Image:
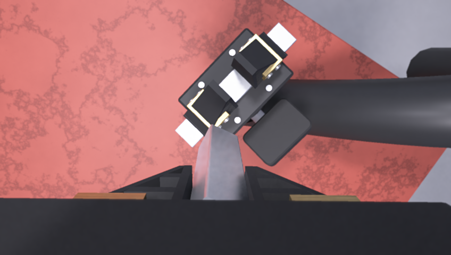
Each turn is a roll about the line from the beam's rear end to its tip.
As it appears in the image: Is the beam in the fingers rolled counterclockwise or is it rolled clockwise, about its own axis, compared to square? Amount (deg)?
Clockwise, 25°
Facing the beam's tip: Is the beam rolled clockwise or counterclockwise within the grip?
Counterclockwise
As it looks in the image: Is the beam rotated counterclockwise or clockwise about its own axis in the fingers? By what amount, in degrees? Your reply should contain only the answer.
Clockwise, 25°
